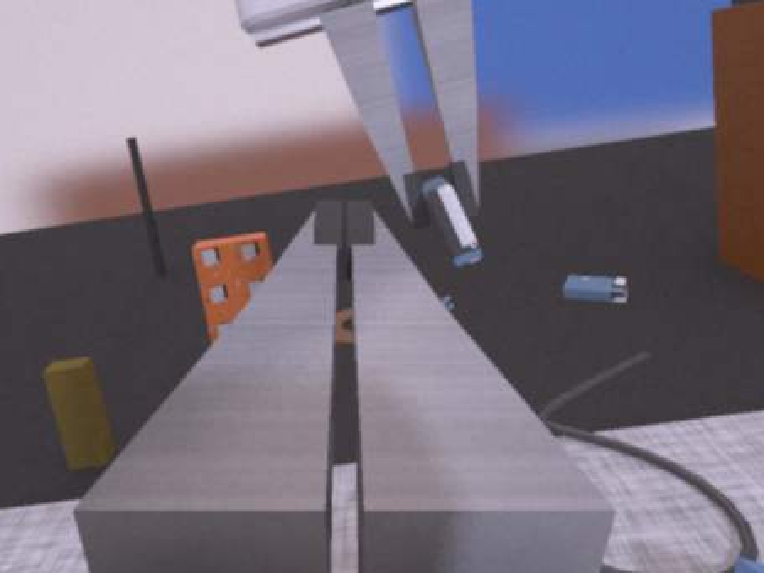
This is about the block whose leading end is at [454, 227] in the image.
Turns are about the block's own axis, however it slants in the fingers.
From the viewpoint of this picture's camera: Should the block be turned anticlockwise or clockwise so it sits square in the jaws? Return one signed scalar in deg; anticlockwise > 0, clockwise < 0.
-10
